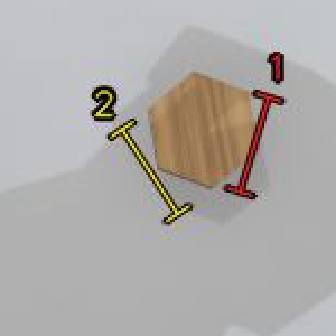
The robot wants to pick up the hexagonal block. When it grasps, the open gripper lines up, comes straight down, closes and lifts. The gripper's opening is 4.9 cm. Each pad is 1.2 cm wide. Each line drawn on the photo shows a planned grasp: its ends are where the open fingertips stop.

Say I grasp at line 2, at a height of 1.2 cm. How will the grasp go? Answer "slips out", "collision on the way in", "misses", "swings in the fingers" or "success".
slips out
